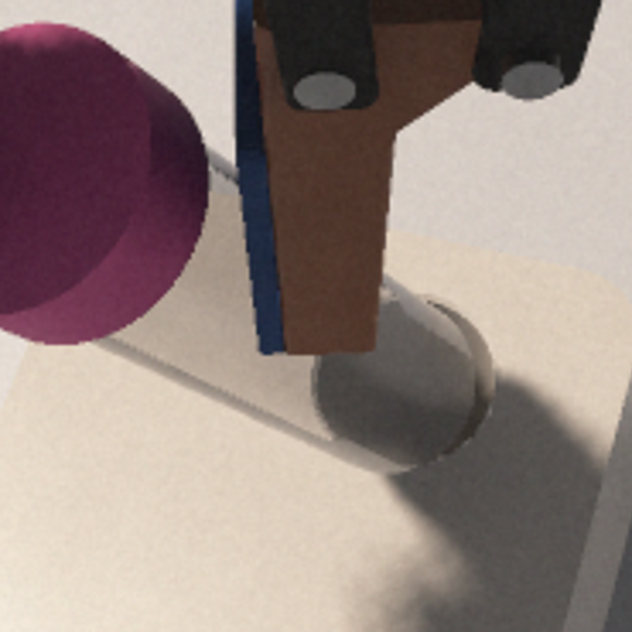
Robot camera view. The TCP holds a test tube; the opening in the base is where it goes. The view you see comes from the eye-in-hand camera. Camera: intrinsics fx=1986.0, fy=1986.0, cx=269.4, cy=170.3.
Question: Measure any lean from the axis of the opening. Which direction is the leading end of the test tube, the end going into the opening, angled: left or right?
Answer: right

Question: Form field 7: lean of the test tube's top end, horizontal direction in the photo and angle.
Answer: Left, 16°

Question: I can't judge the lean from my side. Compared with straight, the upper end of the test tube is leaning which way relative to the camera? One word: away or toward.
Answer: toward

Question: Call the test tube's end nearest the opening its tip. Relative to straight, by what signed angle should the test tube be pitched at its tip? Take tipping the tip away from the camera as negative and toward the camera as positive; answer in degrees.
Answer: +5°

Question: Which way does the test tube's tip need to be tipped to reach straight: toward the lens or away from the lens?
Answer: Toward the lens, by 5°.

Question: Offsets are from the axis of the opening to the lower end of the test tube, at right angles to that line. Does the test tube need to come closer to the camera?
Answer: No.

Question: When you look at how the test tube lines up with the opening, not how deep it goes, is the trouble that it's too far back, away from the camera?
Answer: No

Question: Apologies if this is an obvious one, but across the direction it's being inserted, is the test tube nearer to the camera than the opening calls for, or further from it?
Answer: nearer
